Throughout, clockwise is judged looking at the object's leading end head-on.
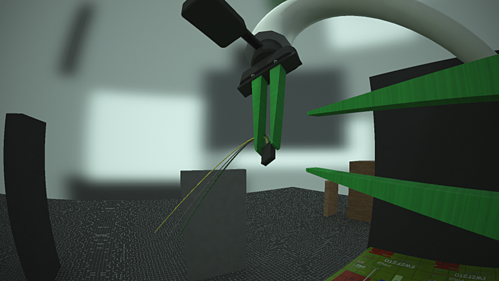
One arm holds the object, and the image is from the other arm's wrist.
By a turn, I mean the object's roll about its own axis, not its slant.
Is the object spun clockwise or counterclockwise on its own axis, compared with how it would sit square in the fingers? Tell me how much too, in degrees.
17 degrees counterclockwise
